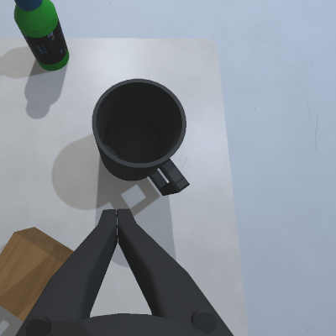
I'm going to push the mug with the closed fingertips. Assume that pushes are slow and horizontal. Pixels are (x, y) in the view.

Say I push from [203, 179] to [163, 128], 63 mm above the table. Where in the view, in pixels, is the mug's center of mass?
[137, 144]

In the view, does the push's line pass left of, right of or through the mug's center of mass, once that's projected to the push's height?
Right of it

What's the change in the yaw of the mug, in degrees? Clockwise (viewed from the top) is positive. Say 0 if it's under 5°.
-22
